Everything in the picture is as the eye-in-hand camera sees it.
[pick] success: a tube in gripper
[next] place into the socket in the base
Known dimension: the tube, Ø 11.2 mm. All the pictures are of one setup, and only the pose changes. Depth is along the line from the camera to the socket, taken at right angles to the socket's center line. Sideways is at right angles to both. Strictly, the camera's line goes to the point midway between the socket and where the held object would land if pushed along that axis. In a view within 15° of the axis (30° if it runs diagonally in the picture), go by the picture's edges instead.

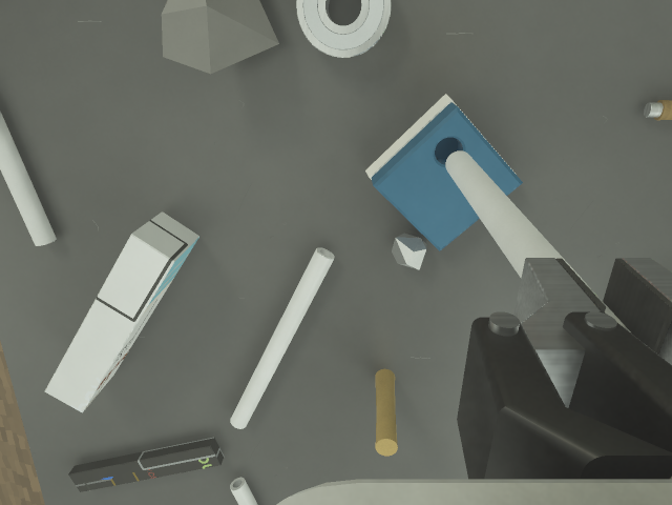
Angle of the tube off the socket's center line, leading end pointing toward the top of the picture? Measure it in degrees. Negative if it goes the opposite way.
0

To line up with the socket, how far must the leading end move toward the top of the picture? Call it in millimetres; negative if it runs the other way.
0

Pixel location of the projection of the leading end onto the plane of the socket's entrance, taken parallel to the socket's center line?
[449, 151]

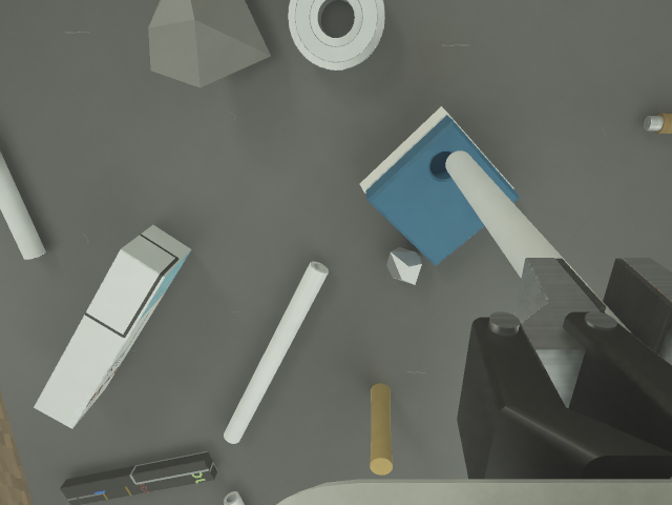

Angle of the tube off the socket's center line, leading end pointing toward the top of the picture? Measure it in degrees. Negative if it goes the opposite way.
0

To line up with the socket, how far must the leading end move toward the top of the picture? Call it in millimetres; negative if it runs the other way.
-4

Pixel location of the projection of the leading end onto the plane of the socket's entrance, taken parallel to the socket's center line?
[452, 156]

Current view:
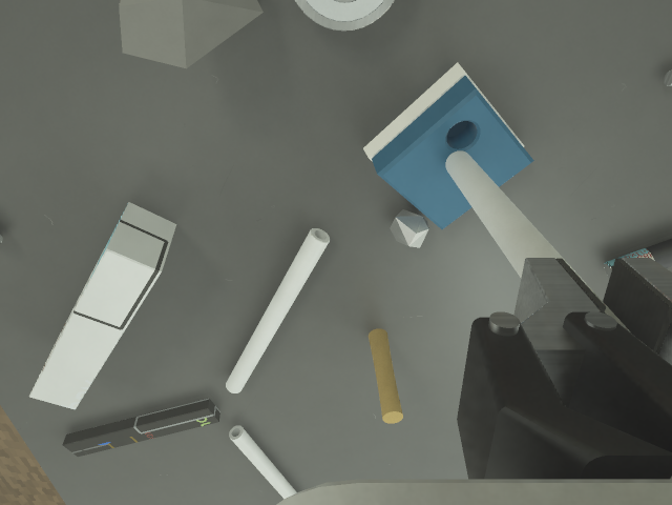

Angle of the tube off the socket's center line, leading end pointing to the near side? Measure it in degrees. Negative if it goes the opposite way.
-18

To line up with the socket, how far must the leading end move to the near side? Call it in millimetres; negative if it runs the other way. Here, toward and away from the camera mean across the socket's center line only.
+9

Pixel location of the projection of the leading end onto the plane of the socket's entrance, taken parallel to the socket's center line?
[456, 160]

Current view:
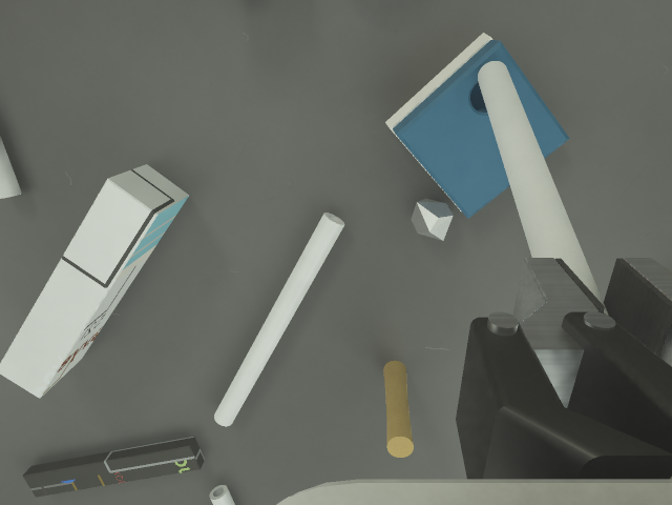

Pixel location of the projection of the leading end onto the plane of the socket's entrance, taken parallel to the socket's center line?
[490, 74]

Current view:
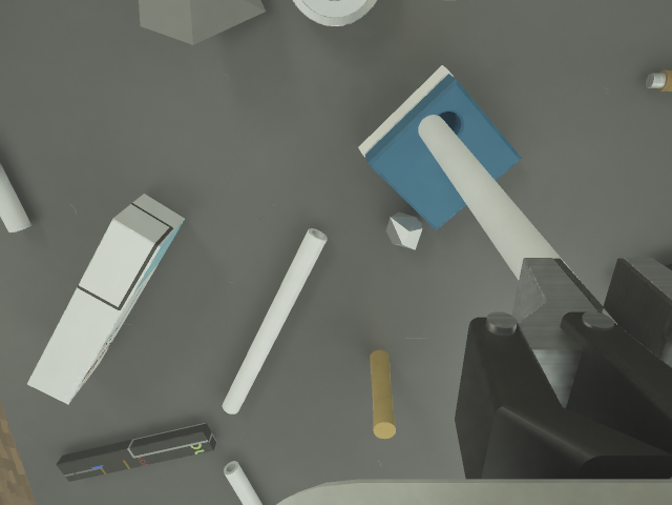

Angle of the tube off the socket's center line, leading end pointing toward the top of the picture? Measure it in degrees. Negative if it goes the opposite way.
+5

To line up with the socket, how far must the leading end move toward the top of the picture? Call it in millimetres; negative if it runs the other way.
-4

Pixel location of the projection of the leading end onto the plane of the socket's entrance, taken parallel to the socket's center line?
[424, 118]
